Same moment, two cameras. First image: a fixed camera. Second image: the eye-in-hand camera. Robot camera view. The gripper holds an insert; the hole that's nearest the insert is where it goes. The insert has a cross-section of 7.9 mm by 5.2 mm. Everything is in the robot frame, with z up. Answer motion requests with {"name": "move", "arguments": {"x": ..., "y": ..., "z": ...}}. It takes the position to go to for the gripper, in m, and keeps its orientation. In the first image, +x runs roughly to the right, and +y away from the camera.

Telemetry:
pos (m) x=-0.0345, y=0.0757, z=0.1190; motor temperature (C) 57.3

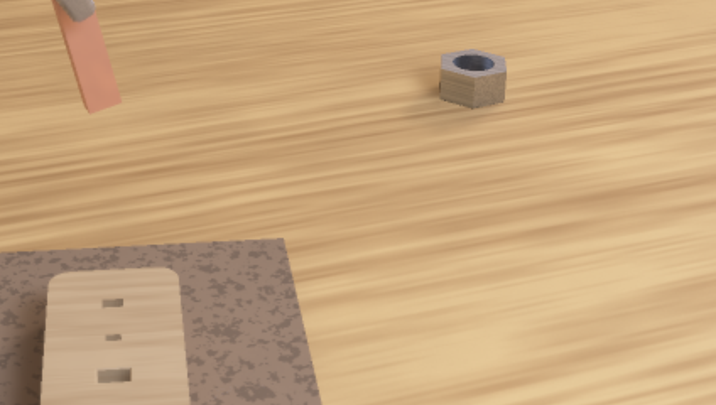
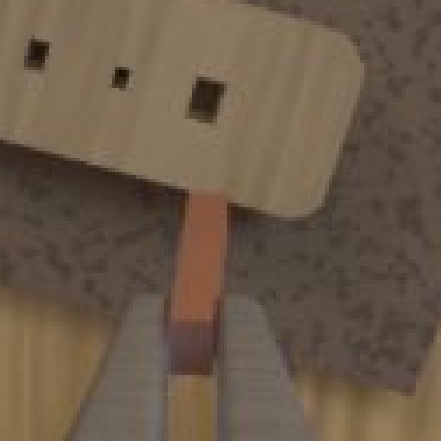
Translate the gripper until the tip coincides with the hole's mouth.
{"name": "move", "arguments": {"x": -0.0356, "y": 0.0754, "z": 0.0431}}
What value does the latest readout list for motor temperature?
57.3 C
